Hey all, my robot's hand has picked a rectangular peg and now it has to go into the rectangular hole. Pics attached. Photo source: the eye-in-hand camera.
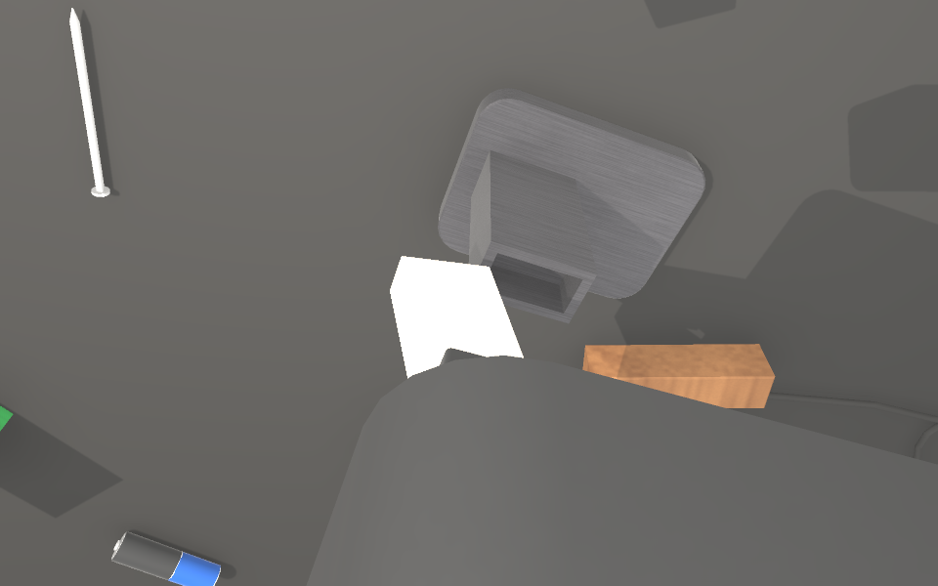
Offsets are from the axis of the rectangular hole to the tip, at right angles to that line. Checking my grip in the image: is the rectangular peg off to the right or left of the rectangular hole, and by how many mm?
Left, 21.5 mm
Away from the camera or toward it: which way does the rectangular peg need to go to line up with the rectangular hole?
away
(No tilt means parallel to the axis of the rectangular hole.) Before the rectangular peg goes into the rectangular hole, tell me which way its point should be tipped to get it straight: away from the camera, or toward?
Away
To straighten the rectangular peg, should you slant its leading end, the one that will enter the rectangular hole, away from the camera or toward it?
away
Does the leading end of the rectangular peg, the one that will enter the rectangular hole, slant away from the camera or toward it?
toward
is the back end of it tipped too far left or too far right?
right
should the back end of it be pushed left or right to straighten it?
left
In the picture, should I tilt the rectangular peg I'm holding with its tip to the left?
No
